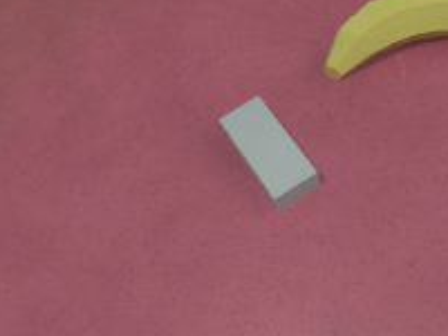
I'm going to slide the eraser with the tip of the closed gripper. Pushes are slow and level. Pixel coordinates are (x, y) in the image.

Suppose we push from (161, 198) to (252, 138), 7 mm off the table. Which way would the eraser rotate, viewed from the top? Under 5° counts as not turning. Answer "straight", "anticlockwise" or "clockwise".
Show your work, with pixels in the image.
In the image, it goes mostly right.
The center of mass is at (268, 151).
The push's line passes above the center of mass.
Pushing right, above the center of mass, turns it clockwise.
Answer: clockwise
